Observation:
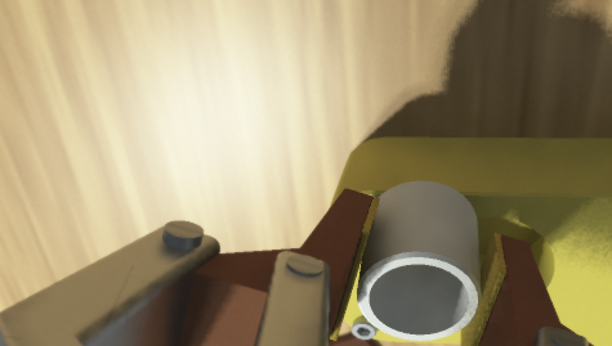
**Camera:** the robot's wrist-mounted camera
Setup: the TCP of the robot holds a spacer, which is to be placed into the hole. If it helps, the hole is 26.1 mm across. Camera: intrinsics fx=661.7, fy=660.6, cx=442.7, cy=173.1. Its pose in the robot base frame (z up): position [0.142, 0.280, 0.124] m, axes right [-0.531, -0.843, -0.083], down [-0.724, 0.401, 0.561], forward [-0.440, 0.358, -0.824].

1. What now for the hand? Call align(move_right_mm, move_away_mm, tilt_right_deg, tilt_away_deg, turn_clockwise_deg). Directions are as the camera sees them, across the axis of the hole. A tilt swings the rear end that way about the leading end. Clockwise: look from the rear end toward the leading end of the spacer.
align(14.6, 11.0, -5, -1, 0)
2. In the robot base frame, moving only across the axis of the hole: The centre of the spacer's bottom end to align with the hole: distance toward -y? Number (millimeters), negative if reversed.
5.4
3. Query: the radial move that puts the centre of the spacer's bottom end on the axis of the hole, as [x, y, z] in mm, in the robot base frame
[-17.5, -5.4, 0.0]
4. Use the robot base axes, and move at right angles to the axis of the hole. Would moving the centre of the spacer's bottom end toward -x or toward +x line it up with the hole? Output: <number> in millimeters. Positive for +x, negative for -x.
-17.5
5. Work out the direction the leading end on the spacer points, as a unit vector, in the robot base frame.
[0.06, 0.06, -1.00]
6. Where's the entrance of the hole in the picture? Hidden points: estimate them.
(491, 266)
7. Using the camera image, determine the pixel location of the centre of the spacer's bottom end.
(422, 225)
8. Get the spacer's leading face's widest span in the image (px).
109
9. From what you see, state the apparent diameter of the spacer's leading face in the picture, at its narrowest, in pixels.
84
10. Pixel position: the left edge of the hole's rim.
(428, 259)
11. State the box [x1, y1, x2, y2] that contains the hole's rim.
[429, 216, 554, 310]
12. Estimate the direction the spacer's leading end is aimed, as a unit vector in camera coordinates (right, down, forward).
[0.00, -0.58, 0.82]
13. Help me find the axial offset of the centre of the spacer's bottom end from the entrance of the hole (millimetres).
2.4
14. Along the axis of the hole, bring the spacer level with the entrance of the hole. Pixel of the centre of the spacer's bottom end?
(423, 217)
